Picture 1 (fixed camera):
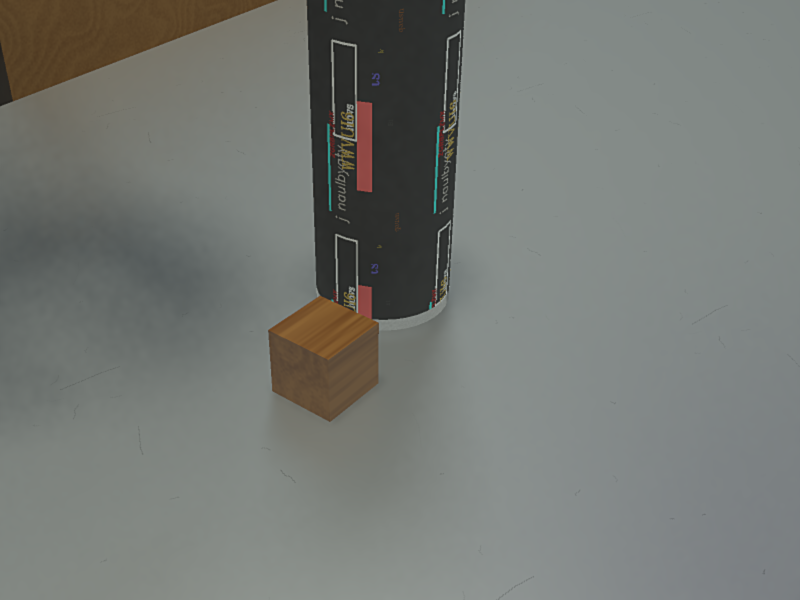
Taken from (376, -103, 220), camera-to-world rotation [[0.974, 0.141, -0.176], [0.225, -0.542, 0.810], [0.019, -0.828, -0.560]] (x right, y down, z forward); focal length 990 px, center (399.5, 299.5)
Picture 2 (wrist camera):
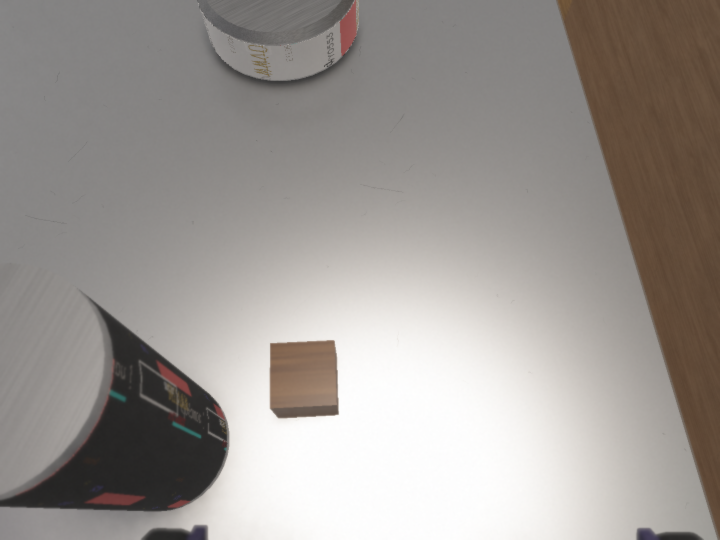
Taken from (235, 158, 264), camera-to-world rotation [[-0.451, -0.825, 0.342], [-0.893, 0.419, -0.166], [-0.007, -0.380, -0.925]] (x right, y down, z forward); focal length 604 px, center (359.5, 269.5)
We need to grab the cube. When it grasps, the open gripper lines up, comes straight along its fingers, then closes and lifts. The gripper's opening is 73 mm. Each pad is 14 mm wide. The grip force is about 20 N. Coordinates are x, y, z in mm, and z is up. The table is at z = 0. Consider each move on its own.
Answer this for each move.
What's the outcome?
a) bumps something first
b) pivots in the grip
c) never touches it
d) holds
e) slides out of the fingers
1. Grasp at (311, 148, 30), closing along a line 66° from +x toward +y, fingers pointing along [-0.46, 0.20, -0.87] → c
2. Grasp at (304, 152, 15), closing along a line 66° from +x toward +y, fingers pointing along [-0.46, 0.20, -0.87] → d
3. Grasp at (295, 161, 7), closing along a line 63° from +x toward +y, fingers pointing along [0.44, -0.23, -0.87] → a
